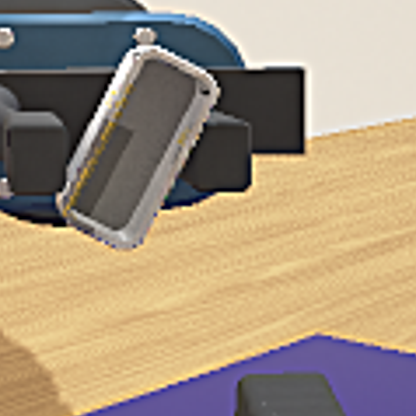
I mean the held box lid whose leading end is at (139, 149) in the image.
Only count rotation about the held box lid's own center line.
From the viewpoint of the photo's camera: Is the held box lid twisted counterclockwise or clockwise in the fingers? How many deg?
clockwise, 27.9°
